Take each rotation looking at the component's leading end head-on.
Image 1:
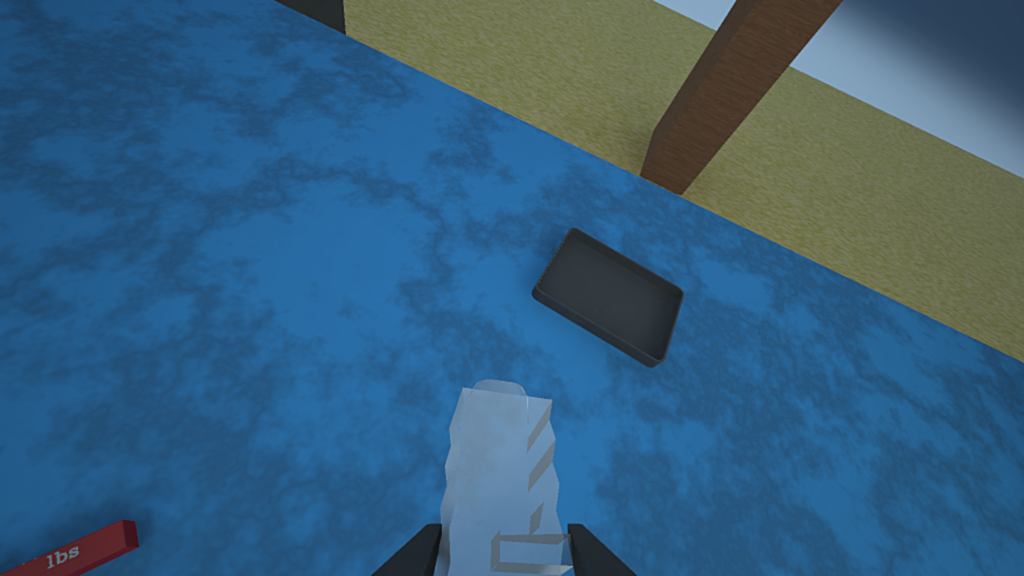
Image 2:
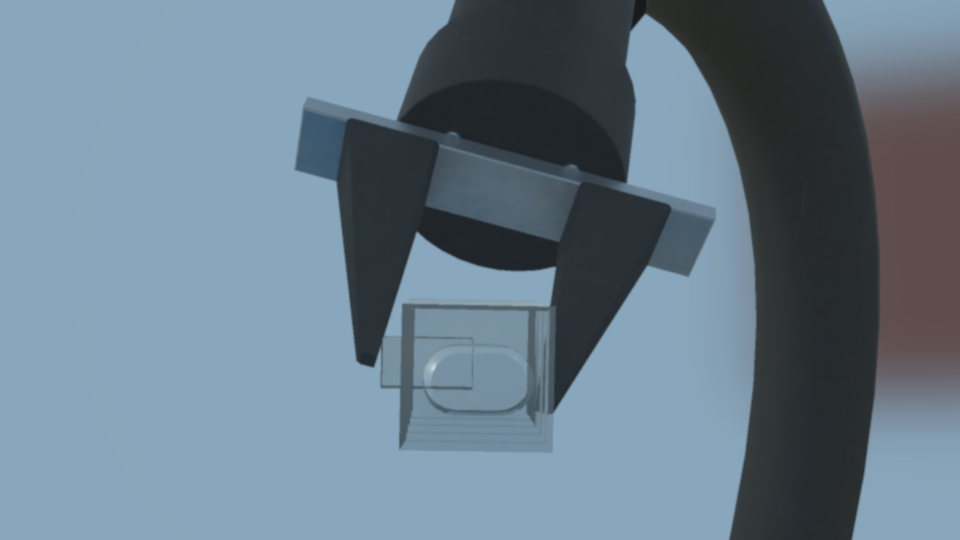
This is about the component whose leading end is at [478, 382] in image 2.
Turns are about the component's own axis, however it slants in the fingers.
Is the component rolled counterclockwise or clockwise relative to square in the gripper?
counterclockwise
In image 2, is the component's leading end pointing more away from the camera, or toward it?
toward
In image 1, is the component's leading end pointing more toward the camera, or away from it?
away
